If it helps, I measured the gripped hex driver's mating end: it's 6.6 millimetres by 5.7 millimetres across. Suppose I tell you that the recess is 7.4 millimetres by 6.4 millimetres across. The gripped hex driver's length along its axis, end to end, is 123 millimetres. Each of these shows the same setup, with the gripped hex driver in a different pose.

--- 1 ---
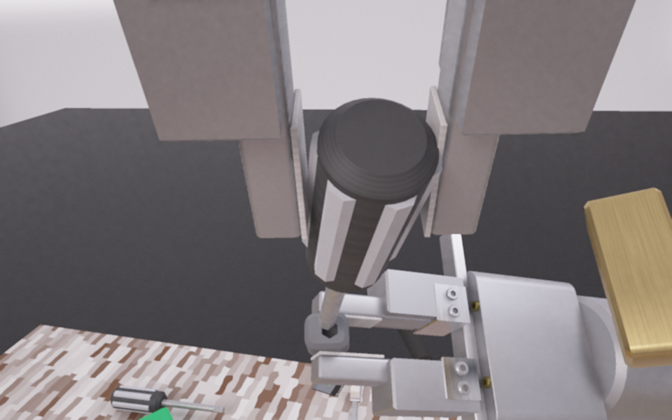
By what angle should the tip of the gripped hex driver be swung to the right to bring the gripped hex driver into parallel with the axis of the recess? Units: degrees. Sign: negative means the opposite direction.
7

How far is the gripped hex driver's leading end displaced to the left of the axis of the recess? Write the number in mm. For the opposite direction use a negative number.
1

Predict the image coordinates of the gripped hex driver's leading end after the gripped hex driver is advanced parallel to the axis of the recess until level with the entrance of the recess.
(326, 326)

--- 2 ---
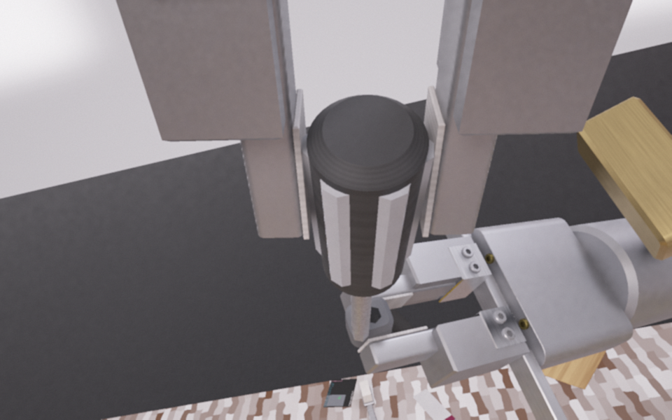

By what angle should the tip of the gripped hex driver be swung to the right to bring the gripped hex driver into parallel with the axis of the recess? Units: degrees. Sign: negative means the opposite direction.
0

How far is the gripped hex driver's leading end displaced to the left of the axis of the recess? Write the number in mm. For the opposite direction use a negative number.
4

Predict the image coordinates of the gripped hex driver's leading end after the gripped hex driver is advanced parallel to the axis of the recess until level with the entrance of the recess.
(360, 335)

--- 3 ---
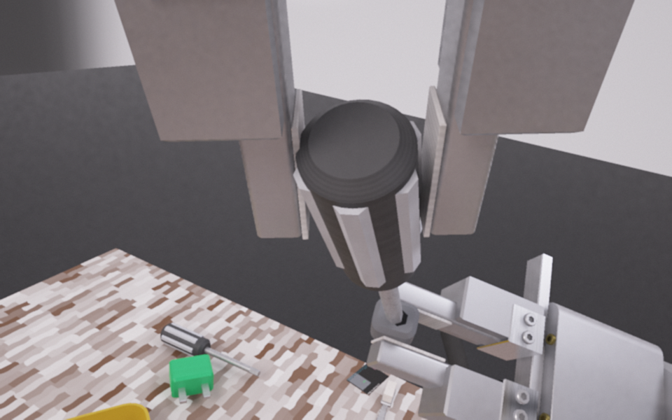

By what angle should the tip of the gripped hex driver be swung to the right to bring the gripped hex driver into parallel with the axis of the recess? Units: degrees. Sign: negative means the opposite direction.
-7

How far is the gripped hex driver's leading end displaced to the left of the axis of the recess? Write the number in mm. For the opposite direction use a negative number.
2

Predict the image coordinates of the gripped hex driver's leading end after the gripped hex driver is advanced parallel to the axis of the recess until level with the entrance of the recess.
(394, 318)

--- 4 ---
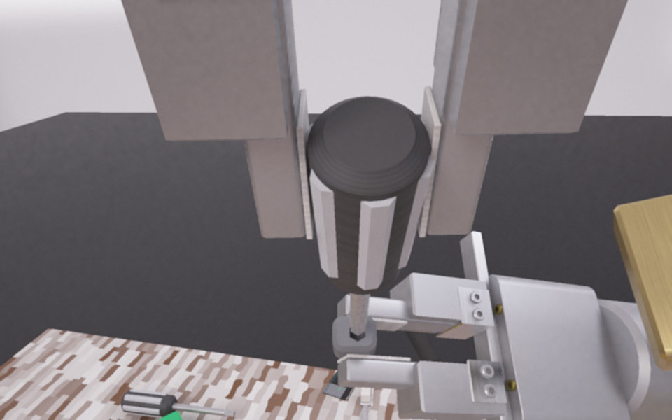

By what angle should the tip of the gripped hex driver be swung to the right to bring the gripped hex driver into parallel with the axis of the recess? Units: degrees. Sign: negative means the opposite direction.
0

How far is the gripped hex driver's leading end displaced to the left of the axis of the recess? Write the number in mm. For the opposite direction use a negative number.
0

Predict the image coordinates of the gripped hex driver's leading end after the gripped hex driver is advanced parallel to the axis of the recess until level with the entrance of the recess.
(357, 332)

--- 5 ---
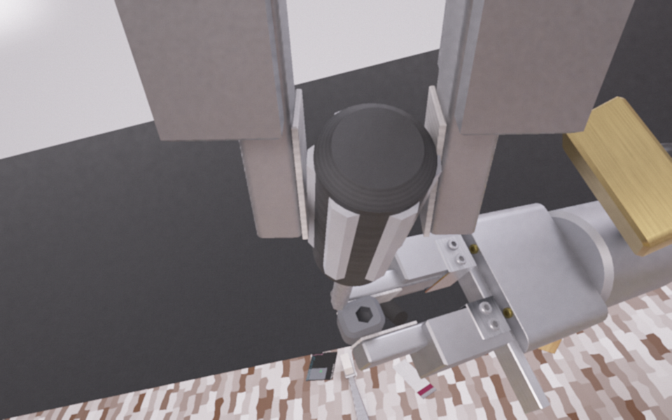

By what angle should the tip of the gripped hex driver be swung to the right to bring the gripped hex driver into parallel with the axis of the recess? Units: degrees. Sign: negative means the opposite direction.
2

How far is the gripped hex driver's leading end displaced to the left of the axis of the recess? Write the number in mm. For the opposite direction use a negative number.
10

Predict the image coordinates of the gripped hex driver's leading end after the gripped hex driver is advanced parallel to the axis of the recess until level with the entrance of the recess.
(338, 305)

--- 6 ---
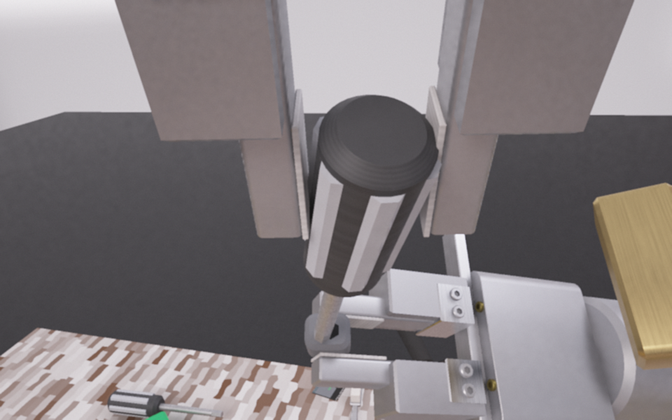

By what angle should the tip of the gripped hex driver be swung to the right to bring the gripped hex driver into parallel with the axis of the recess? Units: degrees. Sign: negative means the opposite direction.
8

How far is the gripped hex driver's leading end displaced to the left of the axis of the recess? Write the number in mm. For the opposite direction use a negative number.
3

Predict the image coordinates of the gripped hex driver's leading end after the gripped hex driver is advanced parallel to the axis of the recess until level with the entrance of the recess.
(321, 335)
